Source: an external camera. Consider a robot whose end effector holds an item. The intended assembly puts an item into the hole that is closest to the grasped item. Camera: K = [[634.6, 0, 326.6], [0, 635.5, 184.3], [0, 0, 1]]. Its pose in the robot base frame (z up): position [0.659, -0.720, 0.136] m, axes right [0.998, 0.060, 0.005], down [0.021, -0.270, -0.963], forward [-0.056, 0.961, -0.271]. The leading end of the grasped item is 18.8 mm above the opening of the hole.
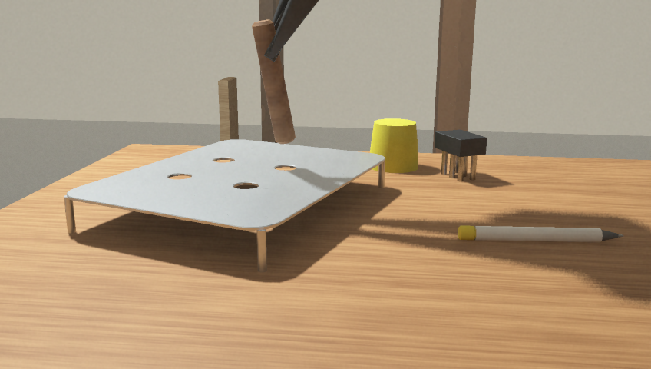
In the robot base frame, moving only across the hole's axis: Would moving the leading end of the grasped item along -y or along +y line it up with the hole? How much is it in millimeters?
Unclear from this view: probably between 8.0 mm -y and 4.0 mm +y. A closer look or another angle would help.
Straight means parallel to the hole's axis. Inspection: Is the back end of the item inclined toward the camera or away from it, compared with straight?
The back end is inclined 4° toward the camera.
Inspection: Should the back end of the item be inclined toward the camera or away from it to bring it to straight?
The back end should be inclined 4° away from the camera.
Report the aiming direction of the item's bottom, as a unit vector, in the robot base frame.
[0.17, 0.09, -0.98]
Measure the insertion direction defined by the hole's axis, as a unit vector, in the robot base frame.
[0.00, 0.00, -1.00]
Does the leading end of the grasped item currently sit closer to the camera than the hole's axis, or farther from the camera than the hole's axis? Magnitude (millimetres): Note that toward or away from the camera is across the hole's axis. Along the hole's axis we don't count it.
Can't tell exactly from this view: somewhere between 9.0 mm closer and 3.0 mm farther. I'd look again from closer, or from another side.
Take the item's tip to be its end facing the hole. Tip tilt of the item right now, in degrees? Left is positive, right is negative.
-10°
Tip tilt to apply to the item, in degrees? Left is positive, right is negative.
+10°
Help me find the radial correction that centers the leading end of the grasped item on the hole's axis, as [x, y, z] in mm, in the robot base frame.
[-0.4, -0.1, 0.0]
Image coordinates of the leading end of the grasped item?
[286, 141]
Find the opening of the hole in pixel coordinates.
[285, 167]
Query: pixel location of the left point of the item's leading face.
[278, 142]
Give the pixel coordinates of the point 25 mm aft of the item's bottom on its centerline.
[279, 107]
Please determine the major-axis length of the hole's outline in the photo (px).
22
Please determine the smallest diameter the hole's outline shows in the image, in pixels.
5
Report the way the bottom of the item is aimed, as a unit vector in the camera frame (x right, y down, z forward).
[0.17, 0.92, 0.34]
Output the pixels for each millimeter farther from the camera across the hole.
0.3
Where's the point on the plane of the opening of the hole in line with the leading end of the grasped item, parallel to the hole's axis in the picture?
[286, 167]
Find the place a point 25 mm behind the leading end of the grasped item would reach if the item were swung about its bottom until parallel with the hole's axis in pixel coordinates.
[285, 106]
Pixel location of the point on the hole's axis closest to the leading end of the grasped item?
[285, 141]
